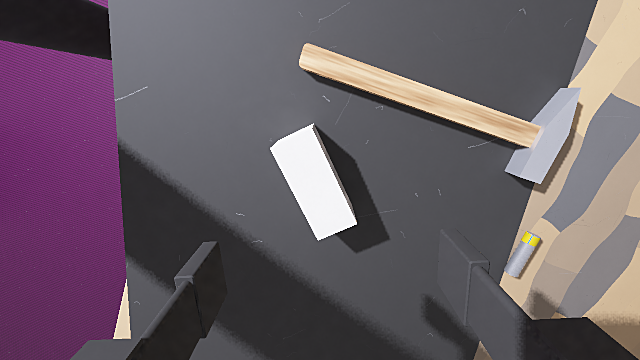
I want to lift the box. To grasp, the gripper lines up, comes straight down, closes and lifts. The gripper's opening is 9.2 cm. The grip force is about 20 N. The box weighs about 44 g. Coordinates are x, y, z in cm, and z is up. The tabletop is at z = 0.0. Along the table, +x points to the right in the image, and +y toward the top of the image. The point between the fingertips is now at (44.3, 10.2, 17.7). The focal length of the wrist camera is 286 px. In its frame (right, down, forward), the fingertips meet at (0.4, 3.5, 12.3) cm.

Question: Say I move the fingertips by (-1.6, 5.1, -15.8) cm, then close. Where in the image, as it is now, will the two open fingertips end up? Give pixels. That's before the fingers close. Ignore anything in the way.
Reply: (257, 121) and (358, 114)

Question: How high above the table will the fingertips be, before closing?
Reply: 1.9 cm

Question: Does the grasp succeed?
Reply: No

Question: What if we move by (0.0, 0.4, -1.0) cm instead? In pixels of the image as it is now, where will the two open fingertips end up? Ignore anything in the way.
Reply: (230, 247) and (430, 237)

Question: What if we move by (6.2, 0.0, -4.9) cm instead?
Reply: (354, 221) and (510, 212)

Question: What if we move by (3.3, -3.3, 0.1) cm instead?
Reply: (302, 332) and (505, 322)
